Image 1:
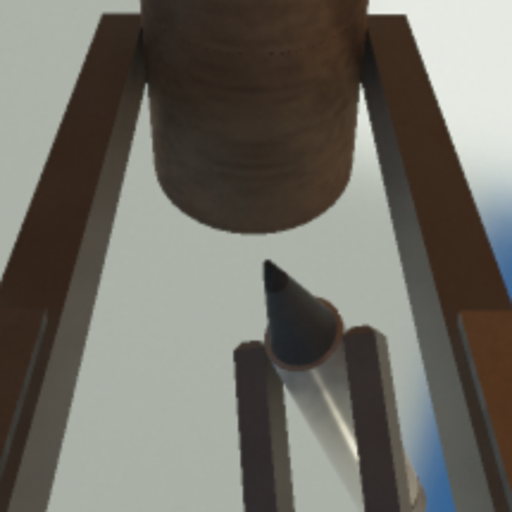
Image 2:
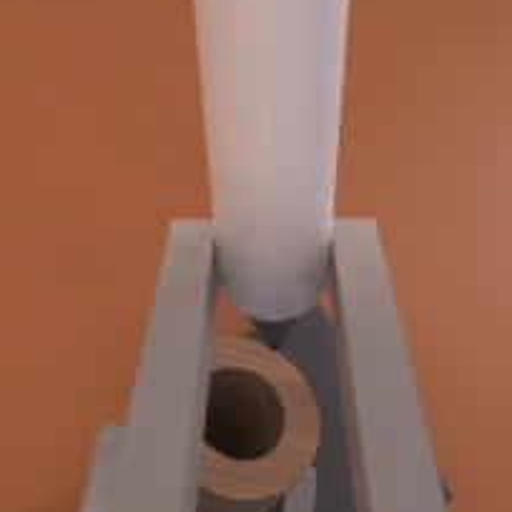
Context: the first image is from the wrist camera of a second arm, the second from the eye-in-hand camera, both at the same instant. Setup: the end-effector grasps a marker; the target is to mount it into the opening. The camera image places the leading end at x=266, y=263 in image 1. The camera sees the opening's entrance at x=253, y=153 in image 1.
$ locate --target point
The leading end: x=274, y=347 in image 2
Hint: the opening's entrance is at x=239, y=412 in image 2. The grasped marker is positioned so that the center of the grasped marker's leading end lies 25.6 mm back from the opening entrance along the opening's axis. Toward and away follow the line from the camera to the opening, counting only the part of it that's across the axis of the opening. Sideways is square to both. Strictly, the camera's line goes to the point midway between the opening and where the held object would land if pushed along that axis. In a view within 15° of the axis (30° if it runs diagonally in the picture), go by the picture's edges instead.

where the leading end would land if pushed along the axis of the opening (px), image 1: x=268, y=158
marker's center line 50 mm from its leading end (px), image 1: x=347, y=416
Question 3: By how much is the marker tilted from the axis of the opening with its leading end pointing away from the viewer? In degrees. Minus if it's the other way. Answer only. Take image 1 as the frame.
1.3
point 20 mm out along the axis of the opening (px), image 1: x=253, y=236
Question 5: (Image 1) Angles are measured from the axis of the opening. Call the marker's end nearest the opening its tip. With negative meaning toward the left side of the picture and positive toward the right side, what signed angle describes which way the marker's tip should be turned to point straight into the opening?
+19.7°
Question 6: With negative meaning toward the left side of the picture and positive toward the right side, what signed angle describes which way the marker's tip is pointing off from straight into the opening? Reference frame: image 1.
-19.7°
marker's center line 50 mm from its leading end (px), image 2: x=272, y=131
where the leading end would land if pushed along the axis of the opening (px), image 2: x=225, y=415
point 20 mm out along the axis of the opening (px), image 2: x=276, y=361
